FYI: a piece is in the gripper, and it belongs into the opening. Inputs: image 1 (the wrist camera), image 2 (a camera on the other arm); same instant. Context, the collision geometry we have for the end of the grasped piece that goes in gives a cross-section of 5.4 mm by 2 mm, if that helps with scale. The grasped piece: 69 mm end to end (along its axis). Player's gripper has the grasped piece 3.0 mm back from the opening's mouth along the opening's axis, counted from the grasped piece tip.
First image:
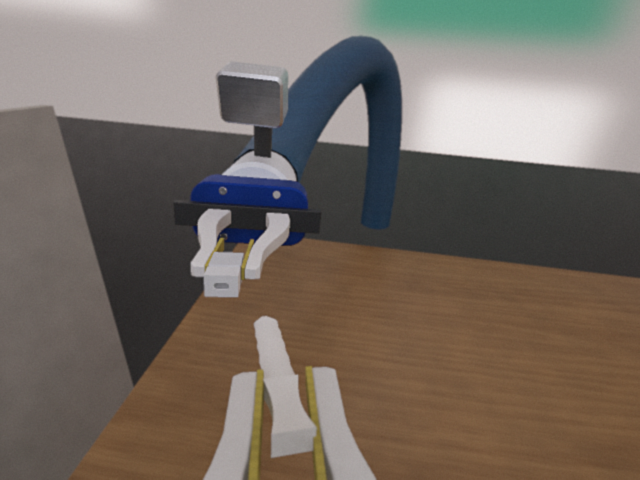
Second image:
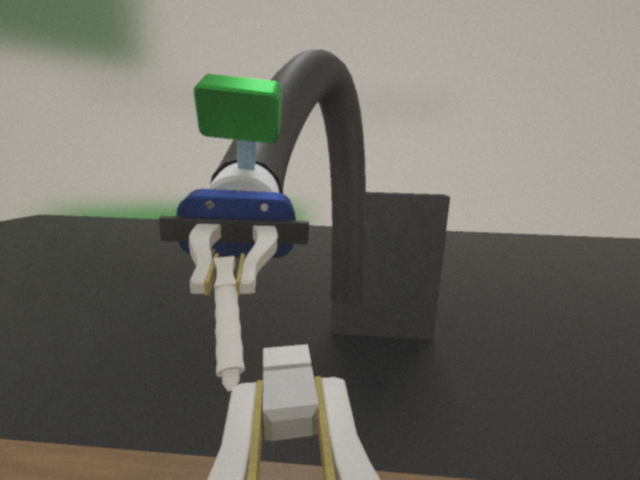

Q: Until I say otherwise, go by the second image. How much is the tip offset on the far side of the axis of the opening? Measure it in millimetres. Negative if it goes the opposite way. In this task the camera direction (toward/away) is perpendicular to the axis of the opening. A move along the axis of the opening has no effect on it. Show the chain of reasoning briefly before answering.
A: The second image: tip at [231, 390], opening at [286, 359]
The first image: tip at [264, 317], opening at [221, 286]
Let g be the gap along the axis, d the offset away from the second image's camera, and s the offset to the right in the second image
s ≈ -16.4 mm
In the second image it looks -6.9 mm out along the axis: 0.64 g - 0.76 d - 0.09 s = -6.9
In the first image it looks 7.6 mm out along the axis: 0.51 g + 0.81 d + 0.3 s = 7.6
Solving: g = 3.0 mm, d = 13.6 mm
=> 13.6
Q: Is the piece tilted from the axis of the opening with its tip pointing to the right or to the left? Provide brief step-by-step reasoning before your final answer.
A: Tip at [231, 390]
50 mm back along its center line: [225, 287]
If it were straight, that would be at [242, 306]
The difference has a component of 15.8 px to the left
At about 2.3 px/mm, that's 15.8 / 2.3 = 6.9 mm
Its rear end leans asin(6.9 / 50) = 8° that way, so its tip points to the right
=> right
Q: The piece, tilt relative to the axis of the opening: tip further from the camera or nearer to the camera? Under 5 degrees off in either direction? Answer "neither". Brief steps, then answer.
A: Tip at [231, 390]
50 mm back along its center line: [225, 287]
If it were straight, that would be at [242, 306]
The difference has a component of 20.9 px nearer to the camera
At about 1.97 px/mm, that's 20.9 / 1.97 = 10.6 mm
Its rear end leans asin(10.6 / 50) = 12° that way, so its tip points further from the camera
=> further
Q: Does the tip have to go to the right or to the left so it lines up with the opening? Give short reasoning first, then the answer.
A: Tip at [231, 390], opening at [286, 359]
Gap along the axis ≈ 3.0 mm
Pushed straight in, it lands at [230, 397]
Its miss has a component of 54.6 px to the left
Scale that way ≈ 3.33 px/mm
Offset = 54.6 / 3.33 = 16.4 mm
=> right
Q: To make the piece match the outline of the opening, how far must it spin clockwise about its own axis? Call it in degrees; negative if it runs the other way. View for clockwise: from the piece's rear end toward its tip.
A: 1
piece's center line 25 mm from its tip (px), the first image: [270, 345]
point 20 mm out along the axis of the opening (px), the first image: [211, 315]
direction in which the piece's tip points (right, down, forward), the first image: [-0.25, -0.16, 0.95]
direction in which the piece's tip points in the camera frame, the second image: [0.26, 0.54, -0.80]
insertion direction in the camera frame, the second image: [0.15, 0.34, -0.93]
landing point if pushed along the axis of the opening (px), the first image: [264, 313]
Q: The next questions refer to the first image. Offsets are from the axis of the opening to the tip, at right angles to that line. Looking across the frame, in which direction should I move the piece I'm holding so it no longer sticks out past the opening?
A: To the left.
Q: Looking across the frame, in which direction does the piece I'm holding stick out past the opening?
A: To the right.
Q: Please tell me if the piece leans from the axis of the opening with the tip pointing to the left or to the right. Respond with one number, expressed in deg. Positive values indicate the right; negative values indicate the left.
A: -5
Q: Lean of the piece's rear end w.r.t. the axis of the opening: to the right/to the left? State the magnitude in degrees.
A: right, 5 degrees
